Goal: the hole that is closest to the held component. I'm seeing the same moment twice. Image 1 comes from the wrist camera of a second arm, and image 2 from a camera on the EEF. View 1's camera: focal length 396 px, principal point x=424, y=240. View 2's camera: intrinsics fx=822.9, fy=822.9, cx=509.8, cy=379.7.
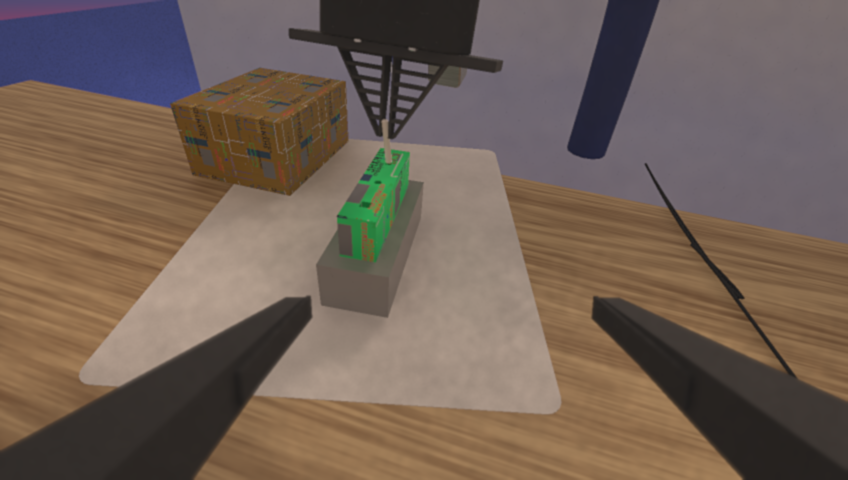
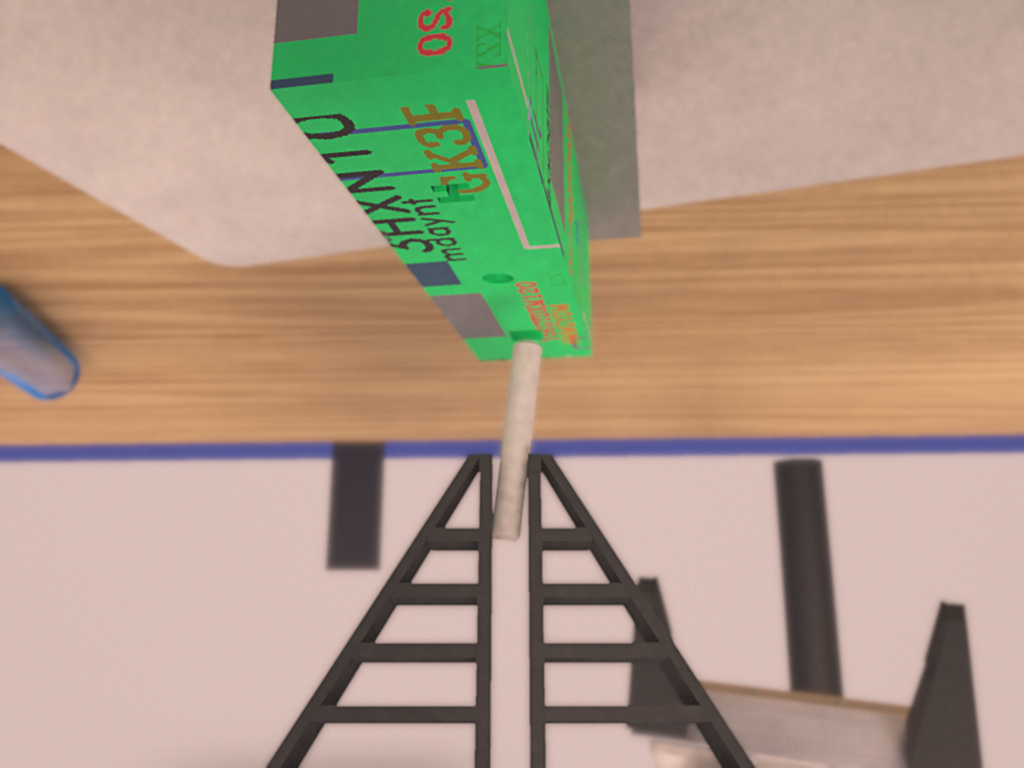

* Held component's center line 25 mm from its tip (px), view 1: x=385, y=126
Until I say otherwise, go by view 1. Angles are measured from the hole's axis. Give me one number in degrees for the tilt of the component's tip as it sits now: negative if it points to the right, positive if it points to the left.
-6°
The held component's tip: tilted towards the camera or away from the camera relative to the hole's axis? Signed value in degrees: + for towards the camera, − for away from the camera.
+3
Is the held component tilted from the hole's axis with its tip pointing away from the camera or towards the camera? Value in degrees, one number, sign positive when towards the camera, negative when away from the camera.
+3
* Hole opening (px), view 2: x=498, y=279
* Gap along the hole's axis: 13 mm
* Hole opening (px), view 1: x=378, y=182
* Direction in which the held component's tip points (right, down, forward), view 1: [0.04, 0.82, 0.57]
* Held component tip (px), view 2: x=528, y=342
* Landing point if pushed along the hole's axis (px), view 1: x=388, y=179
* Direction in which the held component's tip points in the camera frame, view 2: [0.12, -0.96, 0.25]
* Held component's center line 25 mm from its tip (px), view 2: x=508, y=510
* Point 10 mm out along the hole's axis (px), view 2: x=497, y=338
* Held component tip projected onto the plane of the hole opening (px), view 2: x=527, y=262
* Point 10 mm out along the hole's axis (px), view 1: x=378, y=169
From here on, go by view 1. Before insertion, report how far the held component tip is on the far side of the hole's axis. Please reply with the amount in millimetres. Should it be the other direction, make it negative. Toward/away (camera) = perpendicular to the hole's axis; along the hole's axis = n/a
+5
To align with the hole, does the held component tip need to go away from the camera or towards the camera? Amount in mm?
Towards, 5 mm
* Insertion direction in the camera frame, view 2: [0.00, -0.97, 0.25]
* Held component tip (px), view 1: x=388, y=162
